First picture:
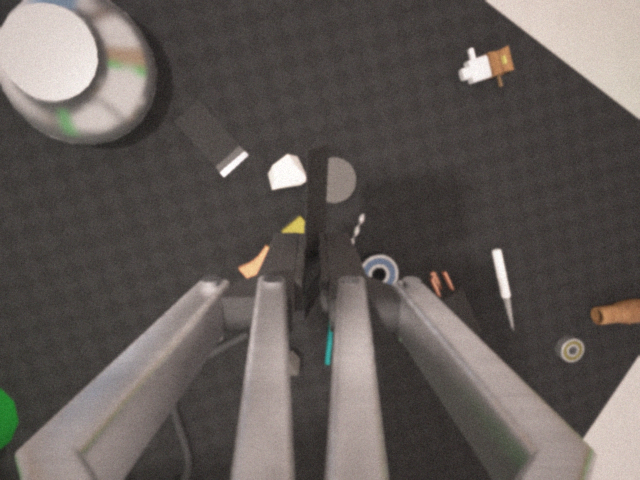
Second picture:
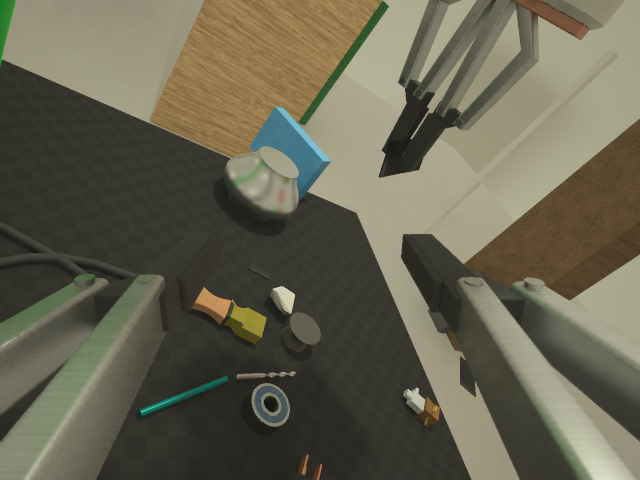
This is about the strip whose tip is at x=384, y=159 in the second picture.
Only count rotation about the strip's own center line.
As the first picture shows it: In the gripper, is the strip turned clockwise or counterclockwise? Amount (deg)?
Clockwise, 15 degrees

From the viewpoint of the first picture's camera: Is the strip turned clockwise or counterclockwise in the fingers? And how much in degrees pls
Clockwise, 15 degrees

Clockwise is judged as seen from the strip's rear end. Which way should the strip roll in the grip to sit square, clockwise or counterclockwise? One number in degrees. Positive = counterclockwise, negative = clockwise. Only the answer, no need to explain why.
15
